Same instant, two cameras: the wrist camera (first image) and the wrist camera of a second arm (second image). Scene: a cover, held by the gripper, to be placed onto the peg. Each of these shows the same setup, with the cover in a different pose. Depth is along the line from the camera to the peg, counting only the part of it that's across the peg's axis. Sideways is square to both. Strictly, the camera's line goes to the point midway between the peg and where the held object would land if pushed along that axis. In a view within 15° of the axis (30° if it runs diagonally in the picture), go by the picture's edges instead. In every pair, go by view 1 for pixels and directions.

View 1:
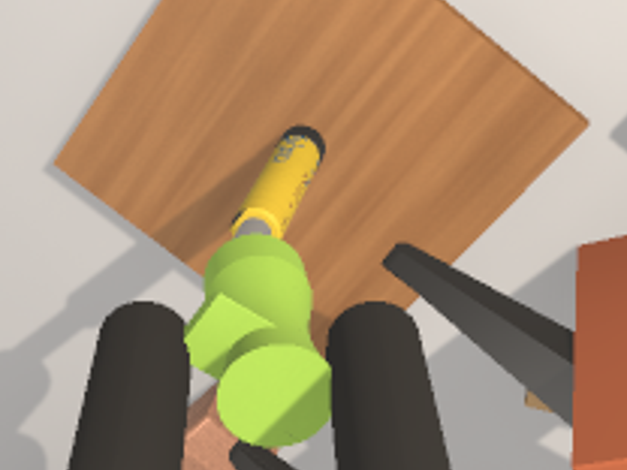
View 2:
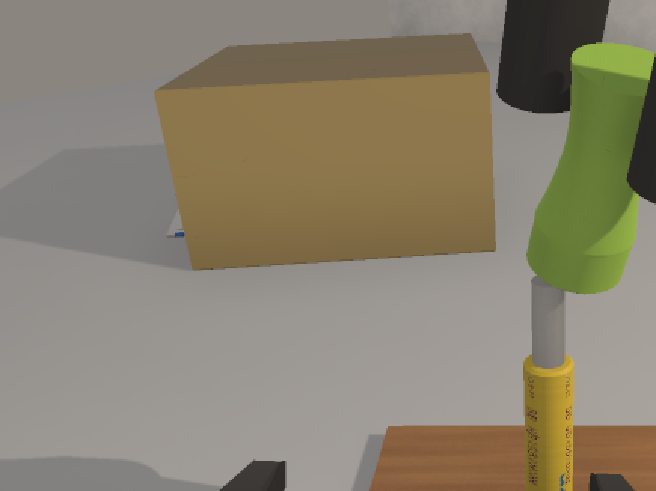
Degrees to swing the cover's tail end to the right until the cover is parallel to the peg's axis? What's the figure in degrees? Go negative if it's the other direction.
-17
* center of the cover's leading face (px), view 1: [254, 279]

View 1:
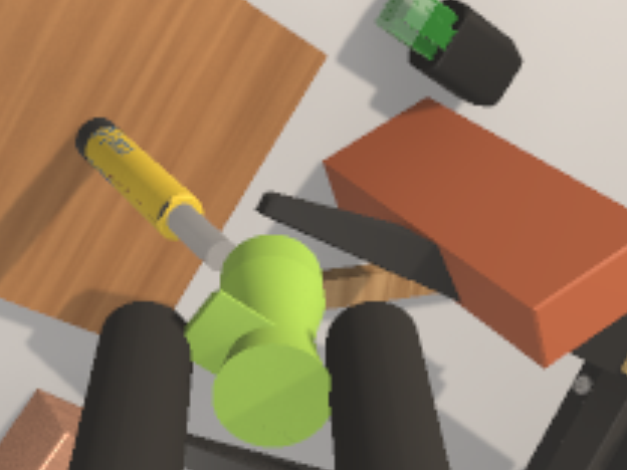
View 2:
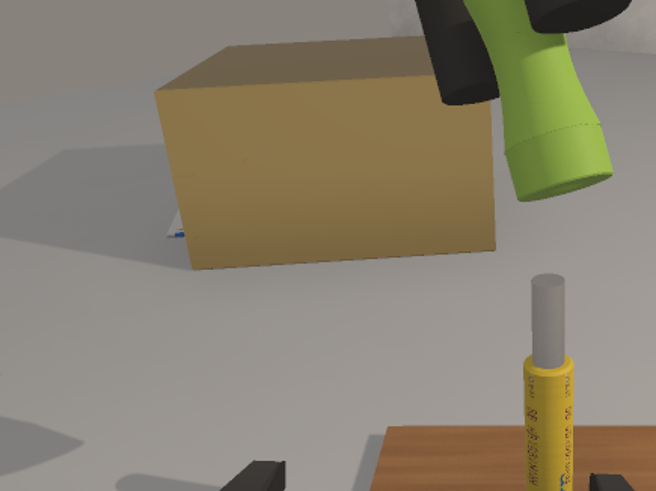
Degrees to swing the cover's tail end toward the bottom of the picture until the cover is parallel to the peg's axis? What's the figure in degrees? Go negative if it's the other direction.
-20
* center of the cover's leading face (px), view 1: [270, 279]

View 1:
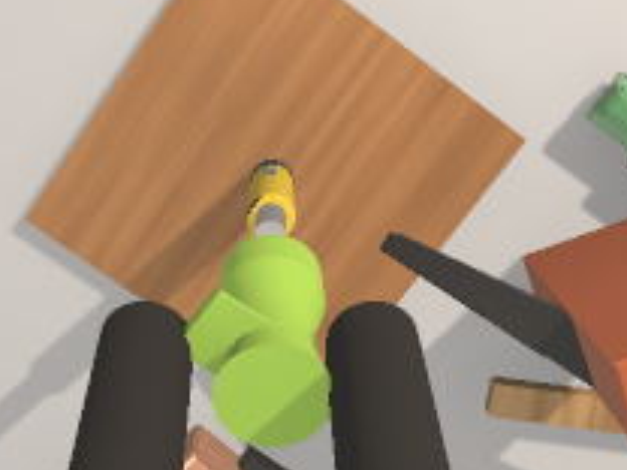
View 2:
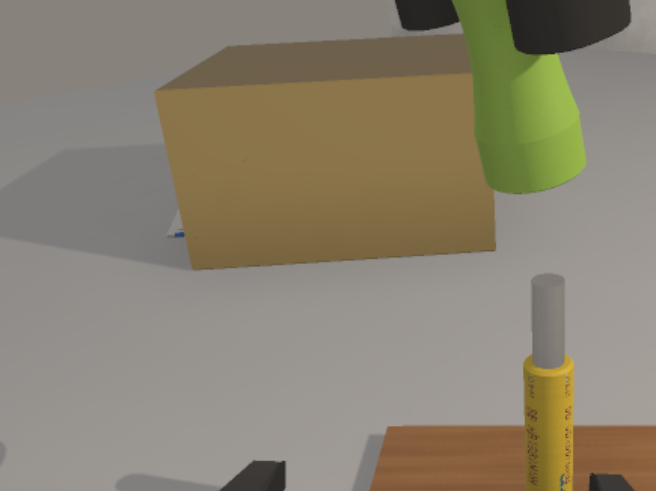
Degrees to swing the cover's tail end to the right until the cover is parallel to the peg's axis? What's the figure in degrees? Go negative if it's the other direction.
-1
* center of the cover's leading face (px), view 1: [270, 279]

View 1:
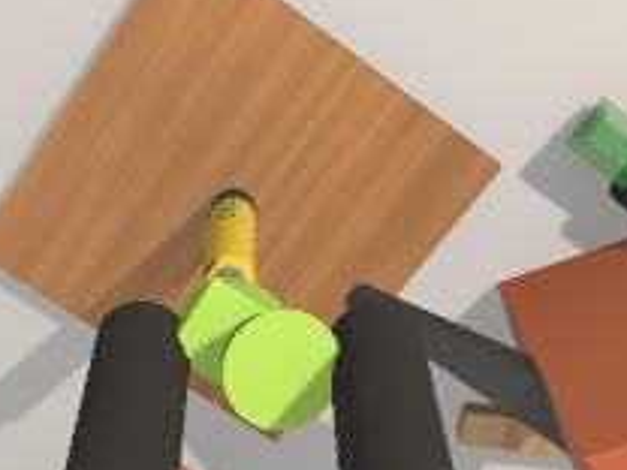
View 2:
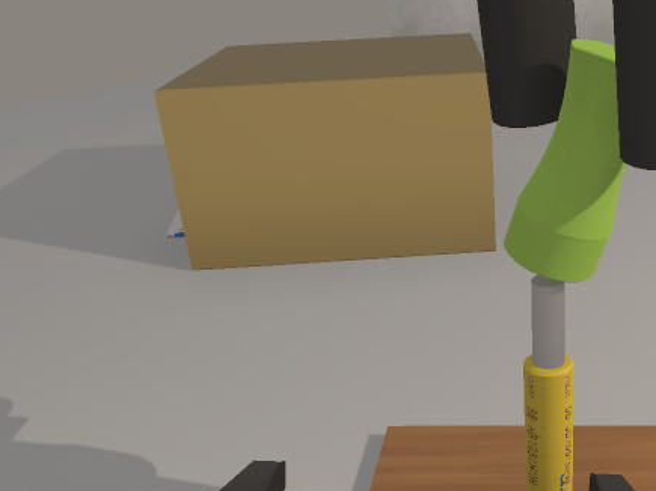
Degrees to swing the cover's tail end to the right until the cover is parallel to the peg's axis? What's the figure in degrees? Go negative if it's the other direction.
-13
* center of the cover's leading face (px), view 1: [225, 326]
